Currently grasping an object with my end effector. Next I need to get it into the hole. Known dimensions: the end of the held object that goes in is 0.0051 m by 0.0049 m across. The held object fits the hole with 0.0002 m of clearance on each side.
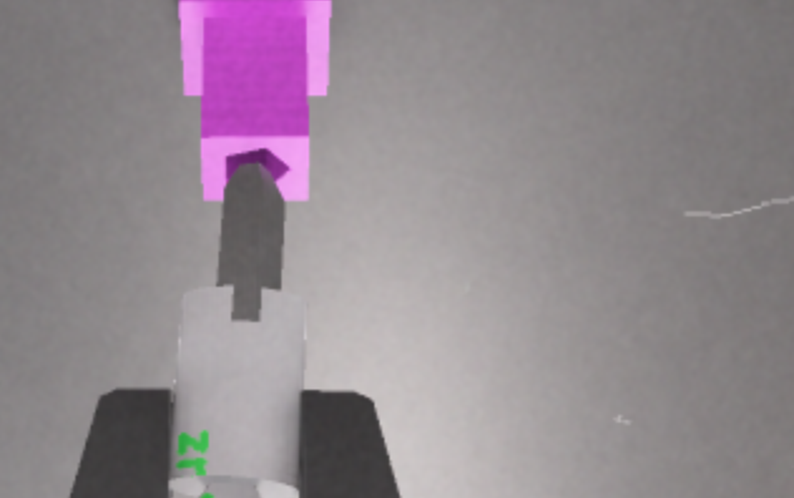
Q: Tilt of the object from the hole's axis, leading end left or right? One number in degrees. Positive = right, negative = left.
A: 3.1
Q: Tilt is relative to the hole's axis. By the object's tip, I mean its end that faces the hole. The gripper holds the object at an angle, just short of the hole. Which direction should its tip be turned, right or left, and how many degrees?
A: Left, 3.1 degrees
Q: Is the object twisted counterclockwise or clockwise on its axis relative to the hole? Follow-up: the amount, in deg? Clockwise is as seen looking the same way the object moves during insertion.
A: 1.1° clockwise
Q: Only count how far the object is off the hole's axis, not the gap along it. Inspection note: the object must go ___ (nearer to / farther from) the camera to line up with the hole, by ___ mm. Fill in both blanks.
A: Farther from, 2.4 mm
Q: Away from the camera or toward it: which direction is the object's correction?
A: Away from the camera.
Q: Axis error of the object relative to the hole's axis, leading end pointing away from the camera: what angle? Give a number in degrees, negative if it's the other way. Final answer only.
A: -2.2
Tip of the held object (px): (253, 171)
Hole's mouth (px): (255, 169)
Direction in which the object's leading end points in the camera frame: [0.08, -0.80, 0.59]
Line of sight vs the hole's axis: 52.5°
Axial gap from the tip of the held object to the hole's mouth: 2.0 mm
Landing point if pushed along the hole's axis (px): (253, 151)
